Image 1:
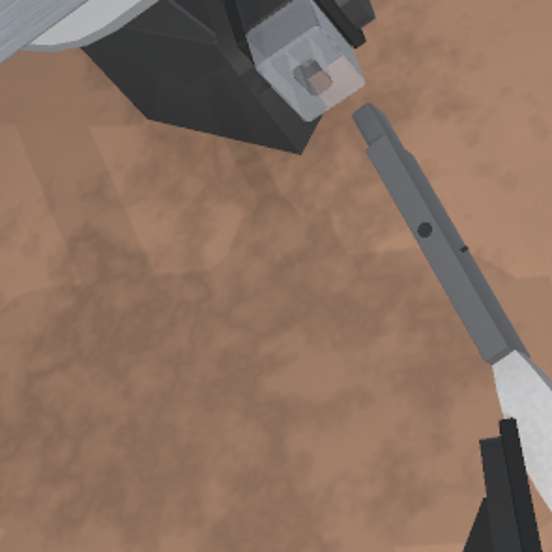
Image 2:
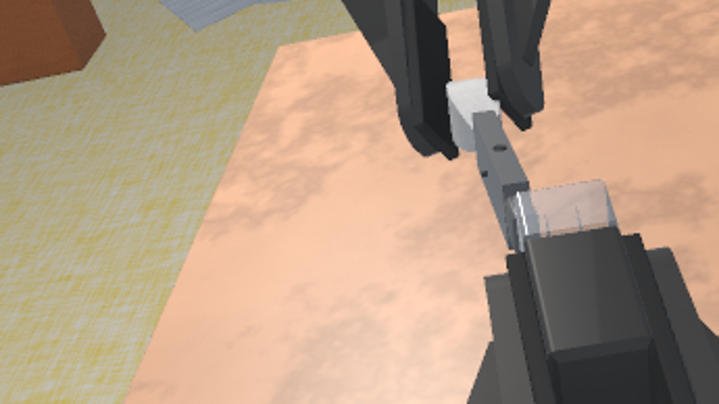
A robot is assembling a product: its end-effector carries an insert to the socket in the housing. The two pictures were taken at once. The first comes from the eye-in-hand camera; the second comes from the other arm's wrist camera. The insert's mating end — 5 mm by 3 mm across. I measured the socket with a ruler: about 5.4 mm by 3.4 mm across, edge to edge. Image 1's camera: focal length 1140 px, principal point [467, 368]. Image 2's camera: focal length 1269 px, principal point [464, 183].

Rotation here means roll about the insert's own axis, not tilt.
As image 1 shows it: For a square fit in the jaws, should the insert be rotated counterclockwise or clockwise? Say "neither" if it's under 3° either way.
clockwise

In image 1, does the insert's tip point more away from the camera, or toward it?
away
